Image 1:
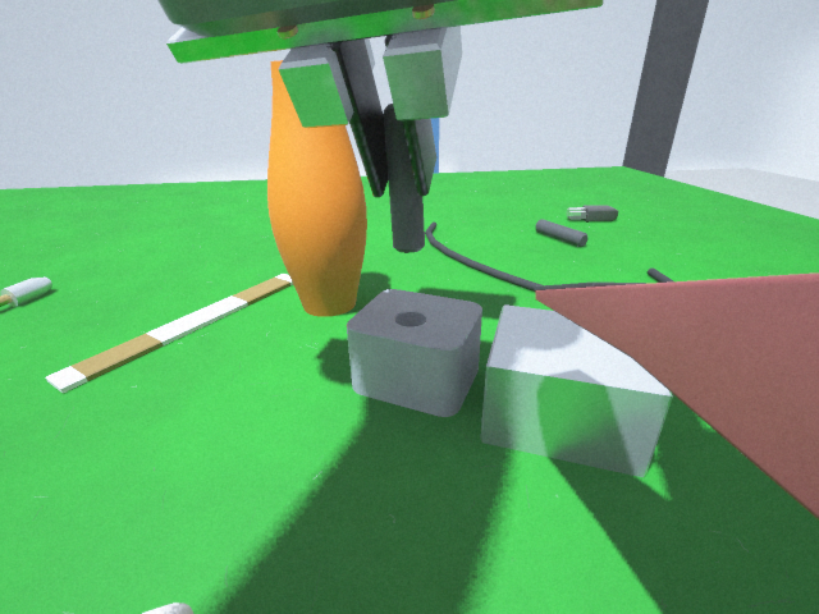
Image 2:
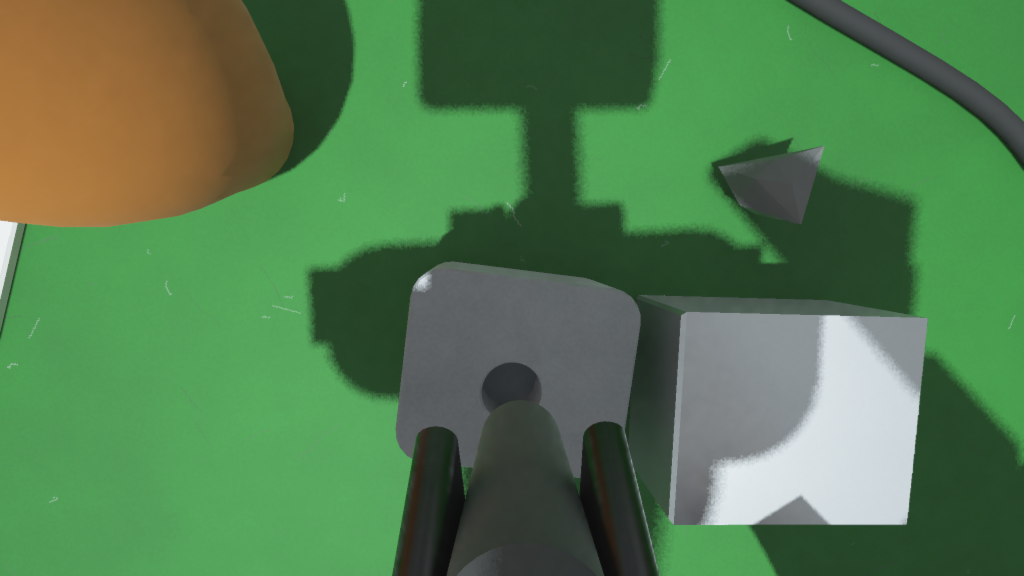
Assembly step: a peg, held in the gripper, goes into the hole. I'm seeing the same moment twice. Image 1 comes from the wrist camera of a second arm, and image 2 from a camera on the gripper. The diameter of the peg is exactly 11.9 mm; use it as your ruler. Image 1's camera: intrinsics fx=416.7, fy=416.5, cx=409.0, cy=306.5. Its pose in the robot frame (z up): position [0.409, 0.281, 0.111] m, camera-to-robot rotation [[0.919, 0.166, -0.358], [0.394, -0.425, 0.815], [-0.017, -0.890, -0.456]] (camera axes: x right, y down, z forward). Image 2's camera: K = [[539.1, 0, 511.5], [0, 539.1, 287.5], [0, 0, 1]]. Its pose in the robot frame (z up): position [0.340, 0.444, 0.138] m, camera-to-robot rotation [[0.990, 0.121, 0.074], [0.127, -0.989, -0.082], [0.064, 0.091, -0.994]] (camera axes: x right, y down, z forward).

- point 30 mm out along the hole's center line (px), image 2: (524, 449)
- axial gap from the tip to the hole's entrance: 28 mm
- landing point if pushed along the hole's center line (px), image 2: (509, 386)
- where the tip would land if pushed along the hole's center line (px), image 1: (410, 316)
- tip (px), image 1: (409, 250)
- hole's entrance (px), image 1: (410, 318)
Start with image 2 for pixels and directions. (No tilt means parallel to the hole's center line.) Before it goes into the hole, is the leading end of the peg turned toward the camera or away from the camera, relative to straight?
away
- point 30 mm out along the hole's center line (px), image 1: (409, 246)
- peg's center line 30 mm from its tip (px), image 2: (523, 520)
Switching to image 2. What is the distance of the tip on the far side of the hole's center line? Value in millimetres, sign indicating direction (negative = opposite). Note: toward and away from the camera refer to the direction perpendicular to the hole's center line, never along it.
-1
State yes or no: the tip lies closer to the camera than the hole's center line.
yes
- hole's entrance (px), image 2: (512, 392)
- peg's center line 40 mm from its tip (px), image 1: (402, 133)
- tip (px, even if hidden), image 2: (520, 436)
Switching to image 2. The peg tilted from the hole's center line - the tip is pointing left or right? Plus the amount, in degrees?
right, 2.8 degrees
